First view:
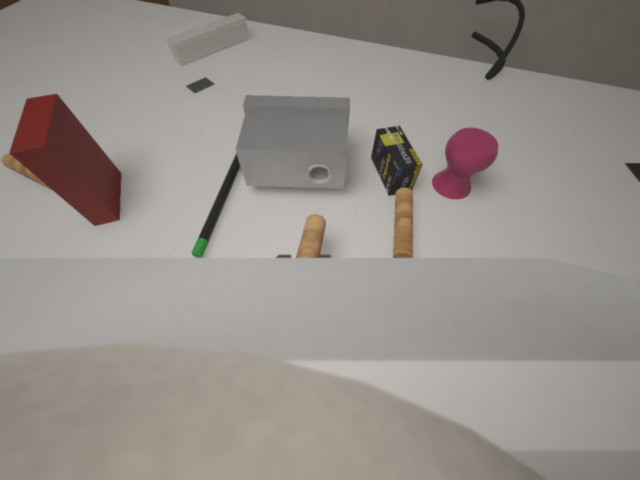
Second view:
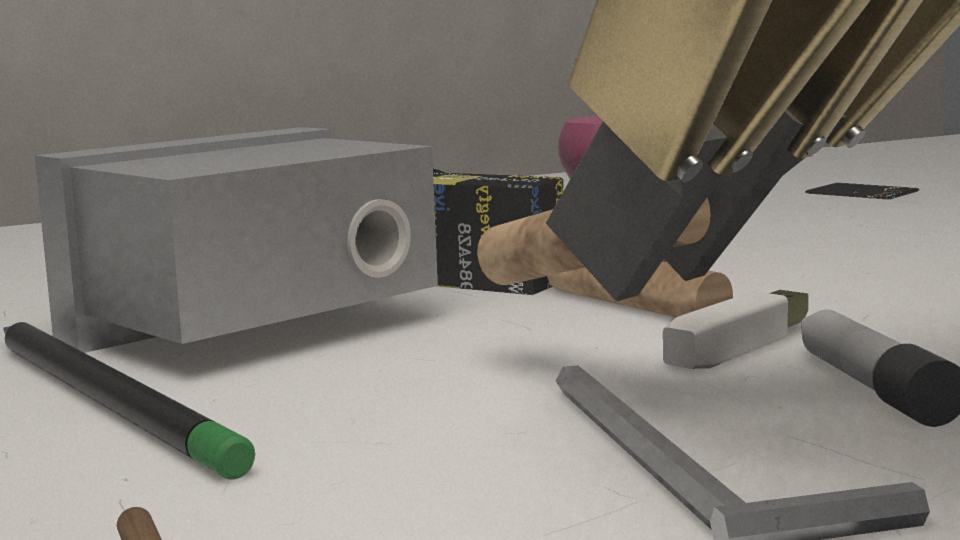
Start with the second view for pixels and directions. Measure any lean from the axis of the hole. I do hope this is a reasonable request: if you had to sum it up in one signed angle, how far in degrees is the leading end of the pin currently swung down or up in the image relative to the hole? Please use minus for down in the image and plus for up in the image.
-14°
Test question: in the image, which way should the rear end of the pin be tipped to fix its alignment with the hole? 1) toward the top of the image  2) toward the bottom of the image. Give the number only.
2
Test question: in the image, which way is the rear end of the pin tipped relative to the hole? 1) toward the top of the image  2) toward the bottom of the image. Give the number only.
1
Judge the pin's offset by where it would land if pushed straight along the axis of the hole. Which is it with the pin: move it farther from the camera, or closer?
Move it farther from the camera, 1 mm.
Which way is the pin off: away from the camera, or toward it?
toward
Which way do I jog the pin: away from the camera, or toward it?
away
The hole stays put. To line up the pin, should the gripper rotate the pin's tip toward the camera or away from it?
Rotate the tip 10° toward the camera.
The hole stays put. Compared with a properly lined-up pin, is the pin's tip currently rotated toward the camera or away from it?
The tip is rotated 10° away from the camera.
